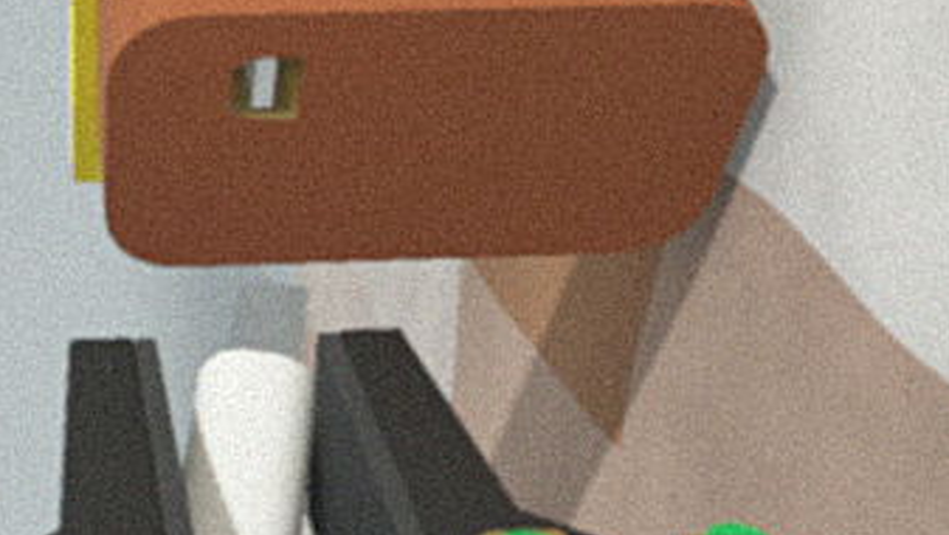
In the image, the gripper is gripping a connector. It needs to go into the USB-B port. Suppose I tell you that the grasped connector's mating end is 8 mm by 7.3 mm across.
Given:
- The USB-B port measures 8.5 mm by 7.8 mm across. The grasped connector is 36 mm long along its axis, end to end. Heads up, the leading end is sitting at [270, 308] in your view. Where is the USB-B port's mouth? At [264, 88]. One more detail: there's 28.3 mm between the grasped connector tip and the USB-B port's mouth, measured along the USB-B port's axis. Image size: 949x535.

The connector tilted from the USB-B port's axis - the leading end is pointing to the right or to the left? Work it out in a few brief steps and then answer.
Leading end at [270, 308]
20 mm back along its center line: [248, 455]
If it were straight, that would be at [296, 458]
The difference has a component of 46.7 px to the left
At about 10.43 px/mm, that's 46.7 / 10.43 = 4.5 mm
Its back end leans asin(4.5 / 20) = 13° that way, so its leading end points to the right
Final answer: Right

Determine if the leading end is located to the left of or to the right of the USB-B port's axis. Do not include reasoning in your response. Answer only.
Left

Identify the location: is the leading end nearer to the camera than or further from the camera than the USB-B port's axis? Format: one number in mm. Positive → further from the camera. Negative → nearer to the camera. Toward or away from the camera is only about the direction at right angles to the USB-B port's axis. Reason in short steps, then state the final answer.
Leading end at [270, 308], USB-B port at [264, 88]
Gap along the axis ≈ 28.3 mm
Pushed straight in, it lands at [240, 130]
Its miss has a component of 35.7 px further from the camera
Scale that way ≈ 6.85 px/mm
Offset = 35.7 / 6.85 = 5.2 mm
Final answer: 5.2

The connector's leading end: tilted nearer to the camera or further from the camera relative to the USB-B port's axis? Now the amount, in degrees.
Further, 3°
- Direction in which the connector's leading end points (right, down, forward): [0.16, -0.77, 0.62]
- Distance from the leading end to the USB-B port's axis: 6.3 mm
